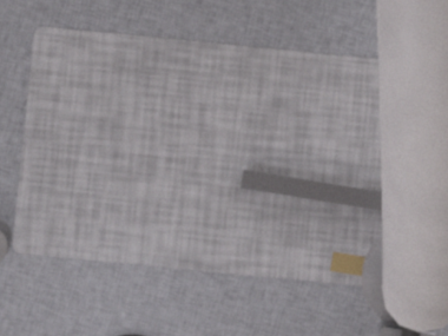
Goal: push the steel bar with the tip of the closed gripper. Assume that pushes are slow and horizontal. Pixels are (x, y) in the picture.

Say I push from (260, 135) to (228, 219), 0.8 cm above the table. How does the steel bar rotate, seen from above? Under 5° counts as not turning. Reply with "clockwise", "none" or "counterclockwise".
counterclockwise
